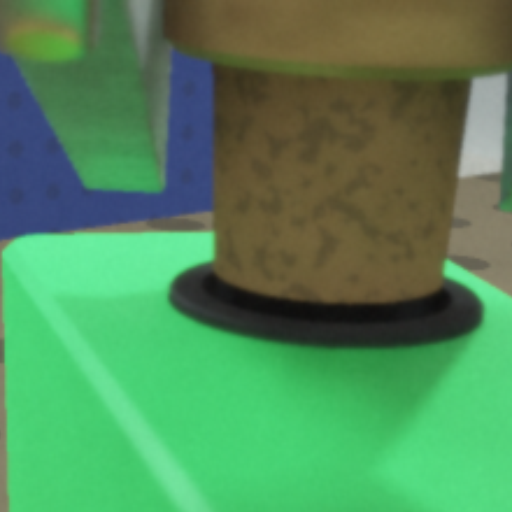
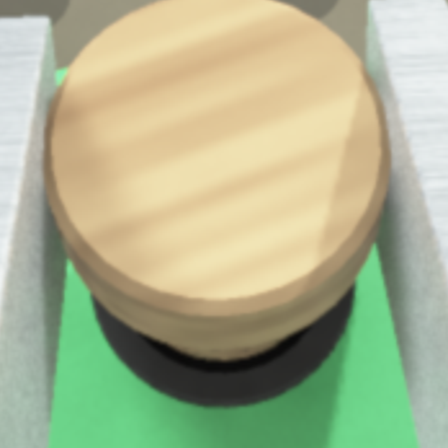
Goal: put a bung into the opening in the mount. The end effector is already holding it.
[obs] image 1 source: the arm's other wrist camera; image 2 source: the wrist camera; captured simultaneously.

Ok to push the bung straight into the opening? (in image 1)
Yes. It's lined up and straight, so slide it straight in.
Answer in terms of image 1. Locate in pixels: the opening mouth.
[326, 289]
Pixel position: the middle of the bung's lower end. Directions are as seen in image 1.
[328, 272]
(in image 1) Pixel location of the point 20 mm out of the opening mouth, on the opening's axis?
[344, 48]
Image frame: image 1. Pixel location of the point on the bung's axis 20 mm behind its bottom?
[345, 29]
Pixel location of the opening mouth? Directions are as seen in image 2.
[222, 263]
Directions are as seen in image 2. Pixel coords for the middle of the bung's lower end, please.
[221, 258]
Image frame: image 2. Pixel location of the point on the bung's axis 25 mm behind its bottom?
[216, 153]
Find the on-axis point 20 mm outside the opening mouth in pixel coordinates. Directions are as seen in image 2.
[218, 183]
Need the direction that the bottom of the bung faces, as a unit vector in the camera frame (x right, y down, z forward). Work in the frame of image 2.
[0.03, 0.60, 0.80]
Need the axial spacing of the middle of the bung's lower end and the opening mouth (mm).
1.5 mm
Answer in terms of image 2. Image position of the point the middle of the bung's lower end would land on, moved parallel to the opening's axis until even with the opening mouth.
[222, 263]
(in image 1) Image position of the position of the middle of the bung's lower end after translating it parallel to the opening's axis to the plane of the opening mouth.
[326, 289]
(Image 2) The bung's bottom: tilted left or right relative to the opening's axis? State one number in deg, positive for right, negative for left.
0
